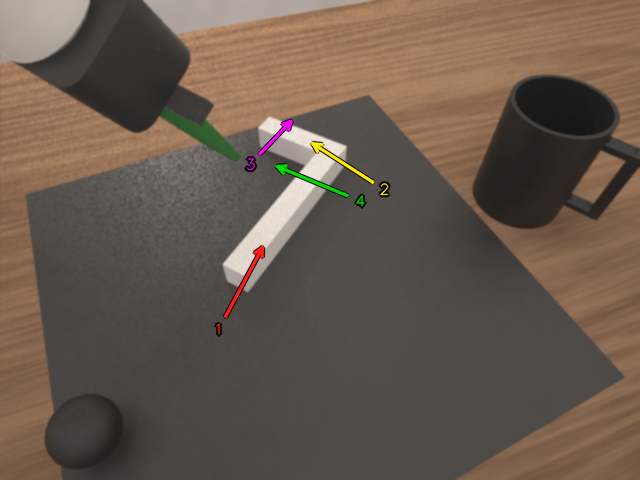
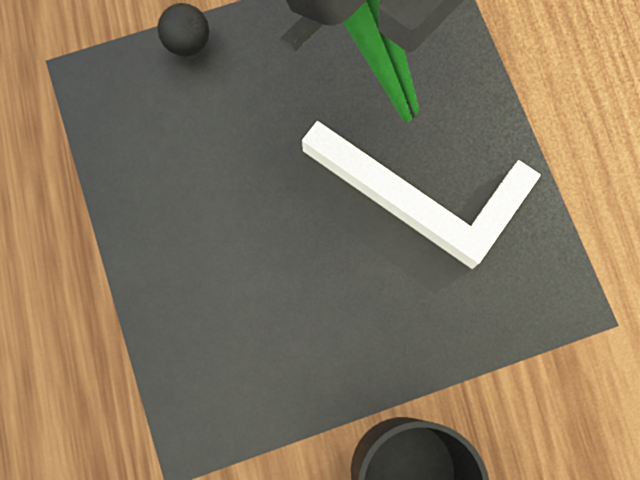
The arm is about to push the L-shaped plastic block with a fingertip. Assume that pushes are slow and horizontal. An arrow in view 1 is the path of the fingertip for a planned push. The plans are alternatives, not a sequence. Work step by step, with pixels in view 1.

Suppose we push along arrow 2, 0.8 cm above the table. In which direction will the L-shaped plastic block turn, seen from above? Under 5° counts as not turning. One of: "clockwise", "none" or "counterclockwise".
Center of mass: [292, 188]
Path: [372, 182] to [313, 143]
Looking along the push, its line passes 6.0 cm right of the center of mass.
Pushing on the right turns it counterclockwise.
Answer: counterclockwise

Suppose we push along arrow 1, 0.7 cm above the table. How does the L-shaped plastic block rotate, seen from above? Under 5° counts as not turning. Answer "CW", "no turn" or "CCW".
Center of mass: [292, 188]
Path: [225, 316] to [262, 247]
The line of the push goes through the center of mass.
That leaves almost no lever to turn it.
Answer: no turn
